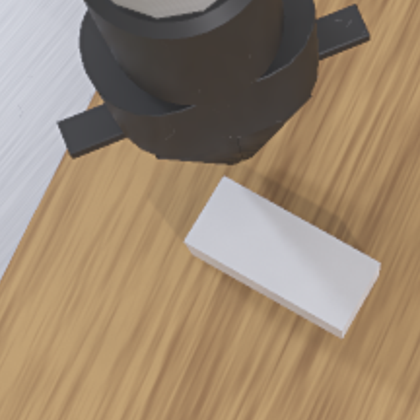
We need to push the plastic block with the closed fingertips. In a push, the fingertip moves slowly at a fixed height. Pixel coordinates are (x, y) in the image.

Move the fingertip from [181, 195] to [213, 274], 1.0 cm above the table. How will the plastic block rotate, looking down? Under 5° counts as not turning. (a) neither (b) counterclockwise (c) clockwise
b
